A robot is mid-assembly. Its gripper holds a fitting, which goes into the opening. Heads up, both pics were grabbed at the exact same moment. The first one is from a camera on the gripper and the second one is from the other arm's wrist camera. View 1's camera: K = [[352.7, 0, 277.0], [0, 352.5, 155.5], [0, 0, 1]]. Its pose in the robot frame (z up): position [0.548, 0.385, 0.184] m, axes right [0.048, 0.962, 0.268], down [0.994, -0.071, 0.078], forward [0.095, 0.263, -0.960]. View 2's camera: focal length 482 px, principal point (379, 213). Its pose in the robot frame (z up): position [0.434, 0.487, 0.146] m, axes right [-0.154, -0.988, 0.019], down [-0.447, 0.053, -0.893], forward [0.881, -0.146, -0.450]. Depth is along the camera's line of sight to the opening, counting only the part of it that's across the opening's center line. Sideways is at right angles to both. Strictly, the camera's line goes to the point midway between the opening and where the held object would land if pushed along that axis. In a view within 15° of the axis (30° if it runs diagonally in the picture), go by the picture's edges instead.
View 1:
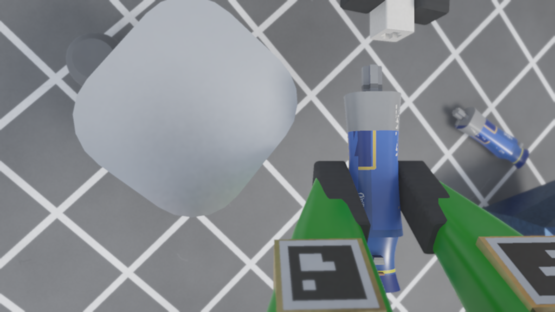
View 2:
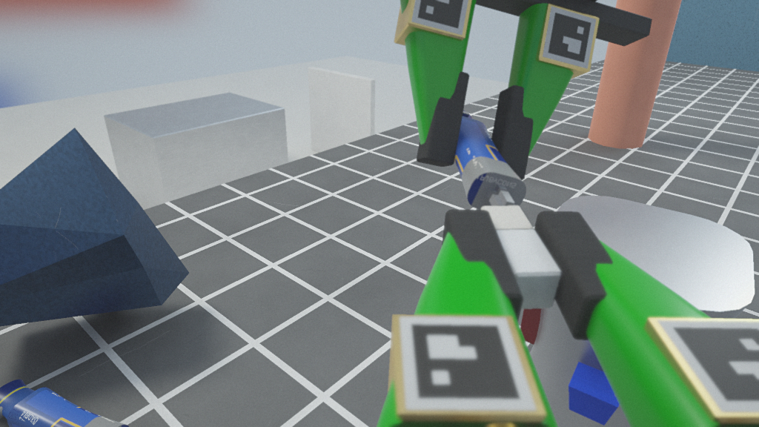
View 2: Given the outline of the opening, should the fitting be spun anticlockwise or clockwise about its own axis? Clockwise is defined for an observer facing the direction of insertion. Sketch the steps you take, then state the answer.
Across its tip, its midline runs from (501, 219) to (510, 201)
Matched to the opening, that would run from (504, 219) to (508, 201)
So it's rolled about 16° anticlockwise
Answer: Clockwise

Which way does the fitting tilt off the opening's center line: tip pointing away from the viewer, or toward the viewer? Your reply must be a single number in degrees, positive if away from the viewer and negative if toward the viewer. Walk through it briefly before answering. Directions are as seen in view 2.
Tip at (506, 210)
30 mm back along its center line: (476, 156)
If it were straight, that would be at (475, 158)
The difference has a component of 1.6 px toward the viewer
At about 2.92 px/mm, that's 1.6 / 2.92 = 0.5 mm
Its rear end leans asin(0.5 / 30) = 1° that way, so its tip points away from the viewer
Answer: 1

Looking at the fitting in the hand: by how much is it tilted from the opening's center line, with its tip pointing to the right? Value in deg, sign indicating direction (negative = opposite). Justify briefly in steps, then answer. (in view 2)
Tip at (506, 210)
30 mm back along its center line: (476, 156)
If it were straight, that would be at (475, 158)
The difference has a component of 1.3 px to the right
At about 3.44 px/mm, that's 1.3 / 3.44 = 0.4 mm
Its rear end leans asin(0.4 / 30) = 1° that way, so its tip points to the left
Answer: -1

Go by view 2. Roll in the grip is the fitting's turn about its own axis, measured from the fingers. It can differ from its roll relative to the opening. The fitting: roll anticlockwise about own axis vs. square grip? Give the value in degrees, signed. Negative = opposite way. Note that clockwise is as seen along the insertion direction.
3

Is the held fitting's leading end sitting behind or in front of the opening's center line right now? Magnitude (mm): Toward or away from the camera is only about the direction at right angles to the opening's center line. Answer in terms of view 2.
4.5 mm behind

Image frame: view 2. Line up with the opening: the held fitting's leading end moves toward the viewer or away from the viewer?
Toward
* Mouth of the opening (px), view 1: (391, 35)
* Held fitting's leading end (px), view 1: (371, 66)
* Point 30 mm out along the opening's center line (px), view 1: (391, 142)
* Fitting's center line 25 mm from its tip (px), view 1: (372, 155)
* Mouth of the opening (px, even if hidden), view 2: (497, 222)
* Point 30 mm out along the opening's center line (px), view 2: (467, 165)
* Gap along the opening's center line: 8.6 mm
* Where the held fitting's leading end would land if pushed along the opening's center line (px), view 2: (517, 230)
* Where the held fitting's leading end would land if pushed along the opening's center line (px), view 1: (371, 36)
